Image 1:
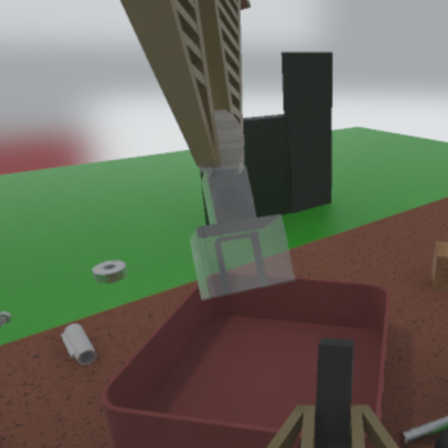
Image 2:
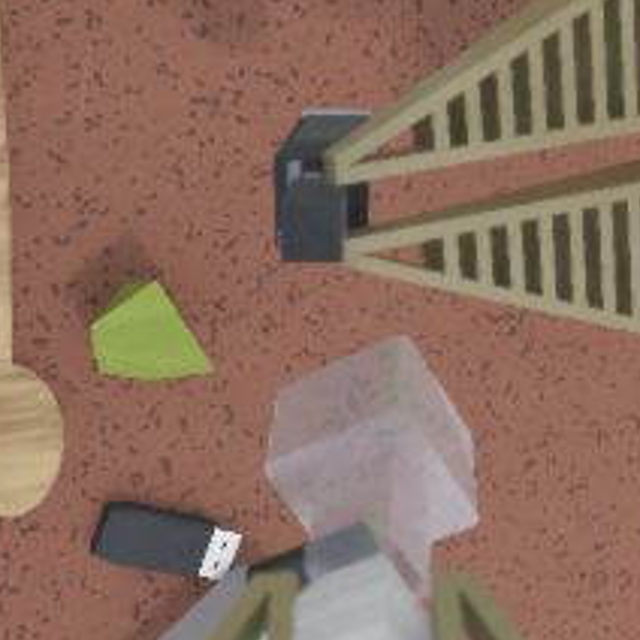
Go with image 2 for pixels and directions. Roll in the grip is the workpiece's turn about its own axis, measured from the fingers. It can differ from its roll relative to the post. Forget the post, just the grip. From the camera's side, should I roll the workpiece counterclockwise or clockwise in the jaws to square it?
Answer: clockwise
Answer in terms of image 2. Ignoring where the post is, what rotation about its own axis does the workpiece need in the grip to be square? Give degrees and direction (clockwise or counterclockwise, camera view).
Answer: 28.7° clockwise
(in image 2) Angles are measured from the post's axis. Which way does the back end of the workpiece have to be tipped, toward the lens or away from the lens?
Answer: Toward the lens
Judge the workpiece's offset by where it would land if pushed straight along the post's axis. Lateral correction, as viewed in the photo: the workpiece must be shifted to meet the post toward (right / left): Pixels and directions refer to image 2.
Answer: Left
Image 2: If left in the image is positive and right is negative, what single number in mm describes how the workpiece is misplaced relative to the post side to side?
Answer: -11.0 mm
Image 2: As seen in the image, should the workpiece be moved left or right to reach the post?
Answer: Left
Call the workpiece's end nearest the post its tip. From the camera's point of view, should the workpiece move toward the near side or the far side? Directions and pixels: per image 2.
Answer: Toward the near side.
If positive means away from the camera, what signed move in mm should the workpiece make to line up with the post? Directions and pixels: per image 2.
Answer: -19.6 mm
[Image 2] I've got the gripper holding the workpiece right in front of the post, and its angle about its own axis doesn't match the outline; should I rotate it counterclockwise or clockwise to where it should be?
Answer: Rotate it 28.3° clockwise.
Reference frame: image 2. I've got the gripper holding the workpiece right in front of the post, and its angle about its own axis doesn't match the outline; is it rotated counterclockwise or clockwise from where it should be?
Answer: It's rotated 28.3° counterclockwise from where it should be.
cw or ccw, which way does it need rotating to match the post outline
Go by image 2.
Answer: cw
